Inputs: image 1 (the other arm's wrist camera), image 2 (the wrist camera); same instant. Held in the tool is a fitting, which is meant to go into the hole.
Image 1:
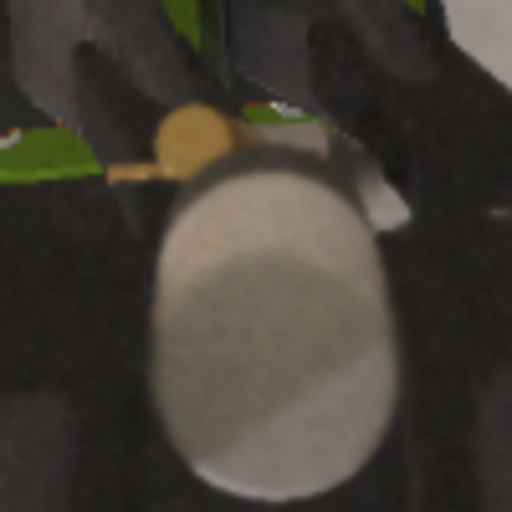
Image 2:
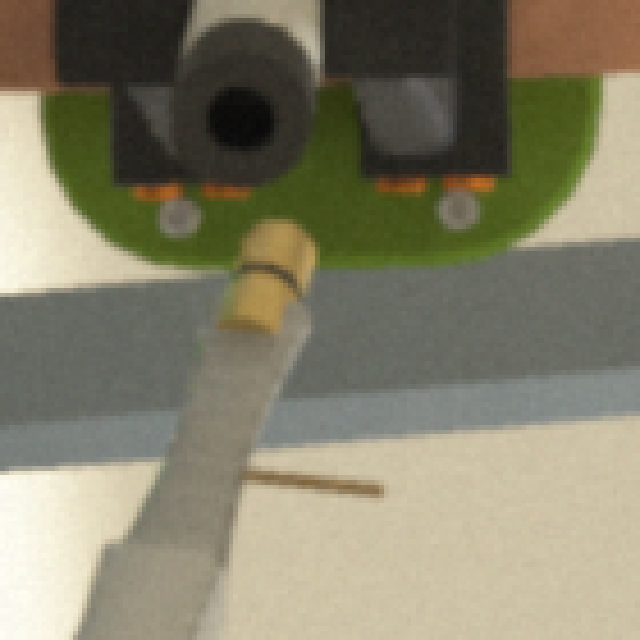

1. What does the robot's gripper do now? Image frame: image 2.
Swing the fitting's rear end 7 degrees right and 15 degrees to the near side, pivoting on its tip. Move the fitting 4 mm left and 2 mm to the far side. Then guide it straight in.

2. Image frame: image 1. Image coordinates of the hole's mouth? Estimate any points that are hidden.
(268, 247)

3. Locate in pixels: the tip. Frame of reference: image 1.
(193, 143)

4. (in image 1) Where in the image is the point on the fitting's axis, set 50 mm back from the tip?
(325, 183)

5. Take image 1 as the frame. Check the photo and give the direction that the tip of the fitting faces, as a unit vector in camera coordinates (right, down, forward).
[-0.19, -0.18, -0.96]

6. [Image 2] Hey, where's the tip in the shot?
(280, 248)

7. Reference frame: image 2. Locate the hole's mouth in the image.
(240, 121)

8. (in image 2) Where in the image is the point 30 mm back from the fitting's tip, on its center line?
(163, 589)

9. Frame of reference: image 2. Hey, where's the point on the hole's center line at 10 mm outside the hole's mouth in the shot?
(231, 172)

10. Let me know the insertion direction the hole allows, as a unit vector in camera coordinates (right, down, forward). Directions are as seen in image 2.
[0.13, -0.45, 0.88]

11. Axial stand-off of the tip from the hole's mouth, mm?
25 mm

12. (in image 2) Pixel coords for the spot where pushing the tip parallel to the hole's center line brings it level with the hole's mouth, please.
(296, 108)

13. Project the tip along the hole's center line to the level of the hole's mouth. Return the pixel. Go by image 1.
(185, 234)

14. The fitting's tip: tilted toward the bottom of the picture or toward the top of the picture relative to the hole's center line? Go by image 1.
Up

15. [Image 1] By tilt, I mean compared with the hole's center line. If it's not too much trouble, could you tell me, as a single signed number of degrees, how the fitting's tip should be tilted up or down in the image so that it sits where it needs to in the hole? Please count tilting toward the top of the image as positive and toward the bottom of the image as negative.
-13°
